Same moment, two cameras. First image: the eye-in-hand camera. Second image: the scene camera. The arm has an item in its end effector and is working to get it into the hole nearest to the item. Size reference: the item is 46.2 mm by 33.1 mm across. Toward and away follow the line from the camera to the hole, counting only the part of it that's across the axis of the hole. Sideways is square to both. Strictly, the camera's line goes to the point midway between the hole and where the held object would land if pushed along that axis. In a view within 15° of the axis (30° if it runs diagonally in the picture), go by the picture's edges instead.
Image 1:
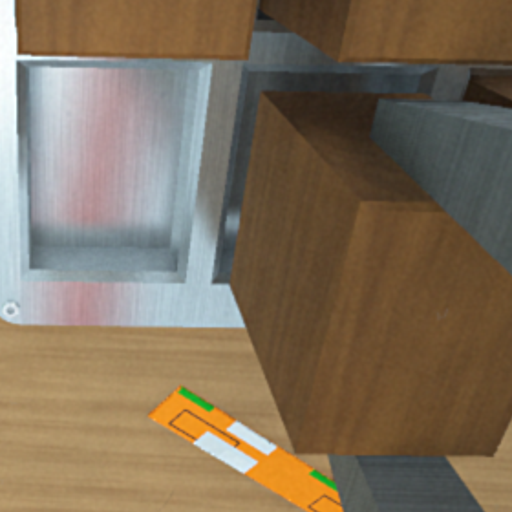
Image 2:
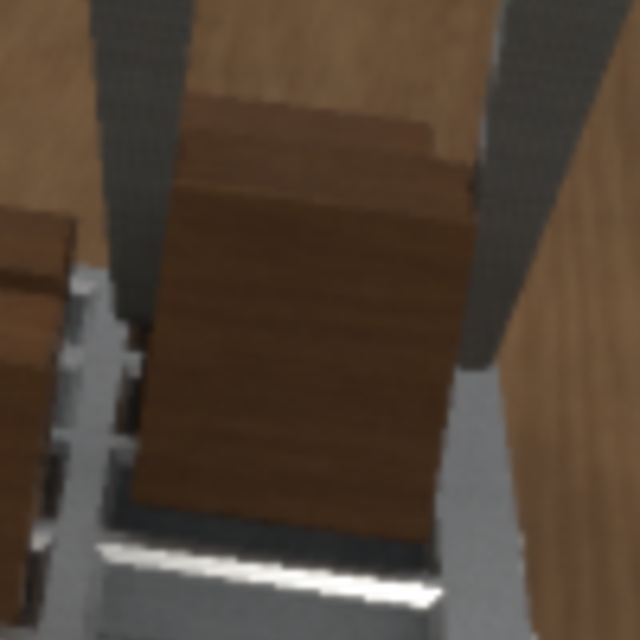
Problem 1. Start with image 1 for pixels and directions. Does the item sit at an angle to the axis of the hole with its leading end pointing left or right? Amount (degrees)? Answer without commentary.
0°
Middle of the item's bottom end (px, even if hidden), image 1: (318,195)
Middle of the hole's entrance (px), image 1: (314,185)
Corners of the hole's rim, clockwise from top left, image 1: (251,73), (426,76), (368,279), (220,277)
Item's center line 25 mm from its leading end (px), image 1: (363,252)
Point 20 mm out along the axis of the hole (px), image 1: (348,227)
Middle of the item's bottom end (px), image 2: (279,492)
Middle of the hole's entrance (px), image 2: (270,509)
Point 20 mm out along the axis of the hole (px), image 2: (287,389)
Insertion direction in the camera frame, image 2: [-0.11, 0.96, 0.26]
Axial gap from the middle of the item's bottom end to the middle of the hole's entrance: 3.1 mm
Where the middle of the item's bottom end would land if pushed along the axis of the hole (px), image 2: (276,510)
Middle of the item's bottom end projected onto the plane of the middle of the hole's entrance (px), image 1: (313,189)
